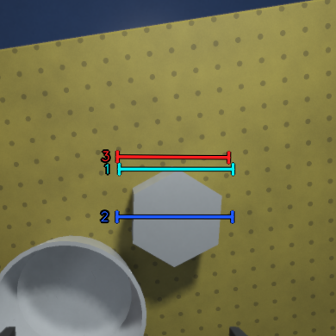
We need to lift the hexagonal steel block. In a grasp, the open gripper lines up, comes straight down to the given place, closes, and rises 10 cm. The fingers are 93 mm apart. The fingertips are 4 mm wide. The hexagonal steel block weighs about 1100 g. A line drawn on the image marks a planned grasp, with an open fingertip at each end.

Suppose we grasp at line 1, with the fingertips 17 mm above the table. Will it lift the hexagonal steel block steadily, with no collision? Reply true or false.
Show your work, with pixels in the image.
Open fingertips: (119, 169) and (233, 169)
Way in: clear.
The fingers overlap it by 19 mm from their tips.
They meet a corner or a slope.
That's too steep for friction to hold.
Answer: false
